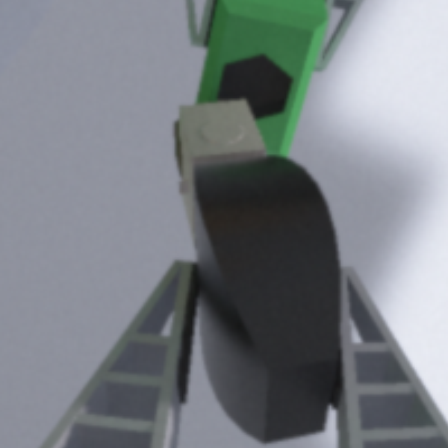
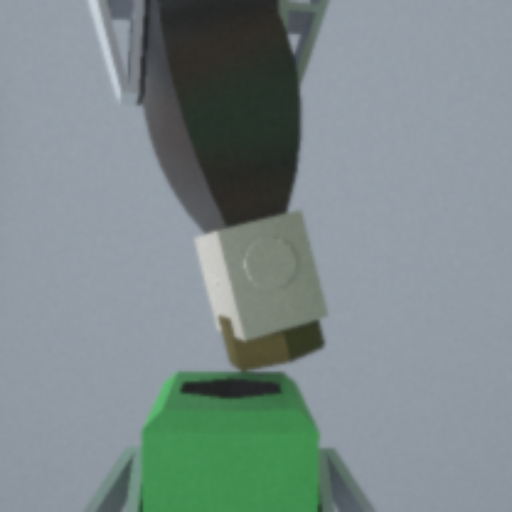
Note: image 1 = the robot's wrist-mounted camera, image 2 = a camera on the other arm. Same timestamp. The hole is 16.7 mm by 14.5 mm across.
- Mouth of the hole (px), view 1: (254, 89)
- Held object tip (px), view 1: (207, 133)
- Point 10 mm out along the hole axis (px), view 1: (253, 114)
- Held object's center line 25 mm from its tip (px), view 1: (232, 212)
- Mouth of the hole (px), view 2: (230, 388)
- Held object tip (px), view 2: (277, 357)
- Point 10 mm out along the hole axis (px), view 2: (231, 320)
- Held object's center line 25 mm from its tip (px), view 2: (239, 207)
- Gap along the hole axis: 2.8 mm
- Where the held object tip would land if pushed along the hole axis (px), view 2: (277, 374)
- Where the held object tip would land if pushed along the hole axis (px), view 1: (208, 126)

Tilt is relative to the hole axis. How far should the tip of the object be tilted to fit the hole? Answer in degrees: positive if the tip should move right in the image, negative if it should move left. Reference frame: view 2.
-14°

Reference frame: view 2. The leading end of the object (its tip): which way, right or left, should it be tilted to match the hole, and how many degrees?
Left, 14°

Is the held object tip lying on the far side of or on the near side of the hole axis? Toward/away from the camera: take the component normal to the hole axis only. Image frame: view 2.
Far side

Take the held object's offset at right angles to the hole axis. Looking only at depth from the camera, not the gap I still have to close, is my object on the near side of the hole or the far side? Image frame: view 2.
It's on the far side.

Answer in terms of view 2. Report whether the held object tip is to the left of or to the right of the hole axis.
Right

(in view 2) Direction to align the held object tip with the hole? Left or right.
Left

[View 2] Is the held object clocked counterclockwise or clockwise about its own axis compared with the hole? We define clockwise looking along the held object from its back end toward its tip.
Counterclockwise

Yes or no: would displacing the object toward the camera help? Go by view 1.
Yes

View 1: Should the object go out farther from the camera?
No

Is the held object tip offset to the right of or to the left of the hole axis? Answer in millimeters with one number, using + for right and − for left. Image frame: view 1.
-8.8
